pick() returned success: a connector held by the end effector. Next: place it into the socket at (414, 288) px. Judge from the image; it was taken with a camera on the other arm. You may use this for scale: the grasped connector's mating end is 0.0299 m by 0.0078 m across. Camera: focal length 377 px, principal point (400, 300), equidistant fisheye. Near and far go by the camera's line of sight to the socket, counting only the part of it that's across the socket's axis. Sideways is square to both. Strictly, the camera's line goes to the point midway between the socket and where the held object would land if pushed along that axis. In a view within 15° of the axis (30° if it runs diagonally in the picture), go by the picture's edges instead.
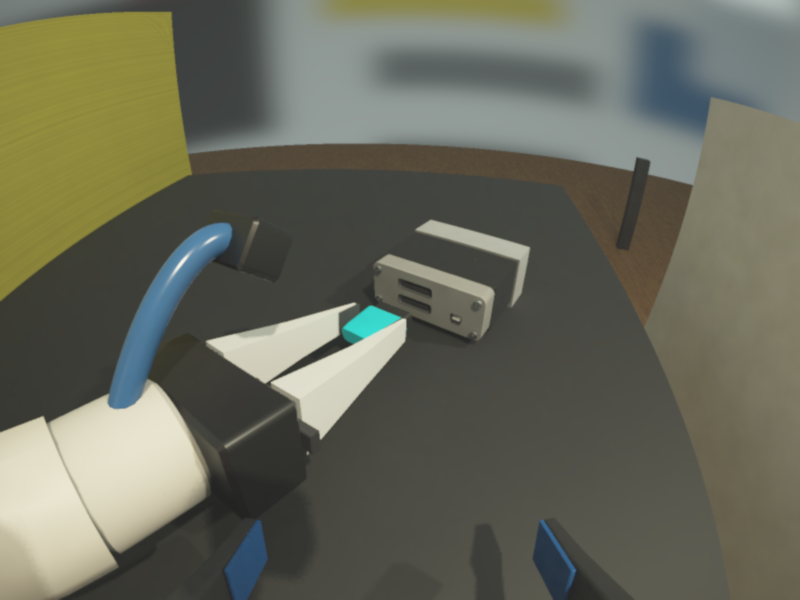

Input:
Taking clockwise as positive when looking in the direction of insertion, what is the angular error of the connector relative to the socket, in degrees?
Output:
-4.4°

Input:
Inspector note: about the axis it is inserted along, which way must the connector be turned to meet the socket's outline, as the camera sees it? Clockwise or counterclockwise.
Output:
clockwise

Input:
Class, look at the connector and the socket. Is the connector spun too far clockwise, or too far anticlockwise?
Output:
anticlockwise

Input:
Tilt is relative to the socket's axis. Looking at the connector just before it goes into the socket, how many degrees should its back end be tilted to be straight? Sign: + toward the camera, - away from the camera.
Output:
+5.7°

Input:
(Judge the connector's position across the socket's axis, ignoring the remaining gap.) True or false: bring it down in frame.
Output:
False

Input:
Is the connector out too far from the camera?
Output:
Yes

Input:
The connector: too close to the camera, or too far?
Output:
Too far
